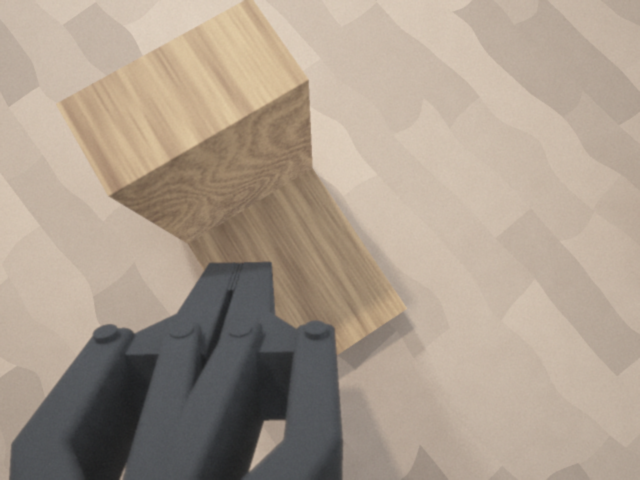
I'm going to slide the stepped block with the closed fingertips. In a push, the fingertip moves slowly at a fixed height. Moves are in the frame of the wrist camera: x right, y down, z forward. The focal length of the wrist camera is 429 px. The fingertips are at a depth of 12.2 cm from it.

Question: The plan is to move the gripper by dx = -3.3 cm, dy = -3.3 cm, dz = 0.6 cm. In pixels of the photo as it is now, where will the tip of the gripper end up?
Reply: (136, 176)

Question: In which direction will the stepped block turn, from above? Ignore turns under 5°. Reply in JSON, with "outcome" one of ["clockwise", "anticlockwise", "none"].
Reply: {"outcome": "clockwise"}

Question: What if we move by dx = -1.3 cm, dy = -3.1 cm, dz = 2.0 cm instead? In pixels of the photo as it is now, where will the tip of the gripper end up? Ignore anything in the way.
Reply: (213, 188)

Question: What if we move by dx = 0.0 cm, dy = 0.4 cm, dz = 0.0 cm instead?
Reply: (243, 303)

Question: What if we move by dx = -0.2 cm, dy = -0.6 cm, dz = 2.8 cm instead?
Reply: (250, 263)

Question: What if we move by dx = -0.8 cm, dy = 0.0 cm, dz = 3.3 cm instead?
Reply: (236, 279)

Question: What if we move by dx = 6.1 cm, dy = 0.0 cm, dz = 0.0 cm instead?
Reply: (457, 290)

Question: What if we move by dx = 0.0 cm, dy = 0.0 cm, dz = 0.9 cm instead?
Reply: (248, 287)

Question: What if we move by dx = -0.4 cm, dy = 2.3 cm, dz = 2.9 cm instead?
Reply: (247, 346)
